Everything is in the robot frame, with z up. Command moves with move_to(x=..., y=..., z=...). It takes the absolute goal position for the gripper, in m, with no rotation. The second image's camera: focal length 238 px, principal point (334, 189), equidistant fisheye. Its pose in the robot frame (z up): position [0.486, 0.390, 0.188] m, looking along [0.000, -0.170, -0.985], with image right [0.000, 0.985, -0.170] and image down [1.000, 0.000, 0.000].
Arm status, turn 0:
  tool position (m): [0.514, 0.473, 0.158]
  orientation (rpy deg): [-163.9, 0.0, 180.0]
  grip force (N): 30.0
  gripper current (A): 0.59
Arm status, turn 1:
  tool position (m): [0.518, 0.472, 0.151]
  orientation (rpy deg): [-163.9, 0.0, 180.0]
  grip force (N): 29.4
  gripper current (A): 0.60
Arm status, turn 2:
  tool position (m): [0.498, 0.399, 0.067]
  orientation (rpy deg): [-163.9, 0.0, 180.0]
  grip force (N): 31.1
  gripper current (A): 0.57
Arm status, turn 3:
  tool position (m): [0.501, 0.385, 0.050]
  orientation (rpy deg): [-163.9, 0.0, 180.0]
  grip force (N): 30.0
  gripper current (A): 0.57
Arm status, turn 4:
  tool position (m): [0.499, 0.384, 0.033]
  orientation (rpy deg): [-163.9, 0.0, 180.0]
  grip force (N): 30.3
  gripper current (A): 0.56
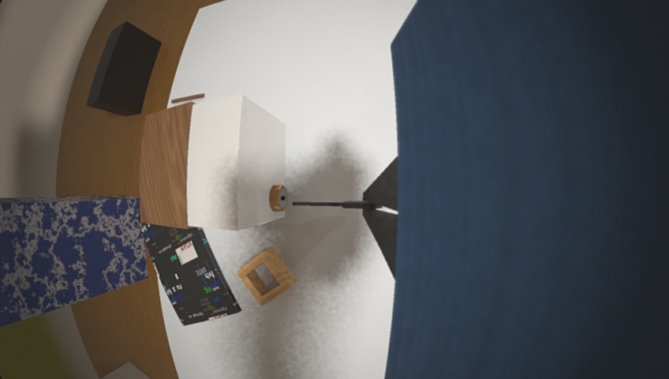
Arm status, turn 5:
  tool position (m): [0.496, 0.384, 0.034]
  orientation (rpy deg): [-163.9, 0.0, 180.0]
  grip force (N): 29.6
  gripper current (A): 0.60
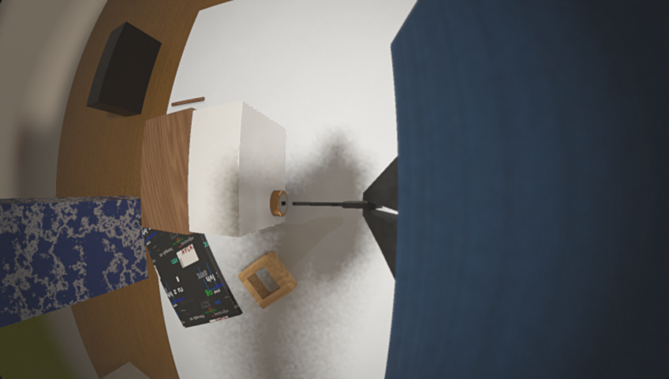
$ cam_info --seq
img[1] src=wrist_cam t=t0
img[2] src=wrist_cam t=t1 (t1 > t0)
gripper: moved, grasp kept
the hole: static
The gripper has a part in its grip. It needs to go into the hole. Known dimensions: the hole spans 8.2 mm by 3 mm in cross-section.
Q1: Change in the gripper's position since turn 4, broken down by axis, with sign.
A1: [-0.003, 0.000, 0.001]
